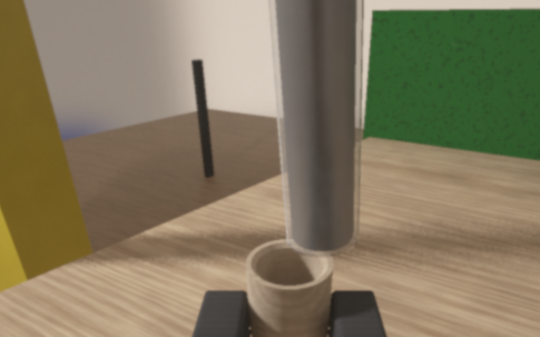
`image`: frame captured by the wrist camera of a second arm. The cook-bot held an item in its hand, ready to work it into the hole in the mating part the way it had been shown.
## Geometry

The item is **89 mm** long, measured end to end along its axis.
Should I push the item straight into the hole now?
Not yet. Swing the item's back end 4° right and 5° toward the camera, pivoting on its tip. Shift the item 7.4 mm left and 5.8 mm away from the camera. Then guide it straight in.
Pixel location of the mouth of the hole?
(289, 262)
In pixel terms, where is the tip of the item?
(322, 242)
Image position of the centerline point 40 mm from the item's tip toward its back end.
(316, 21)
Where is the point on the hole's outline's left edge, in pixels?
(255, 261)
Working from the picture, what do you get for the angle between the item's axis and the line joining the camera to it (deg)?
63°
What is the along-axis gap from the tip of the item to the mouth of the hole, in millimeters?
9.4 mm
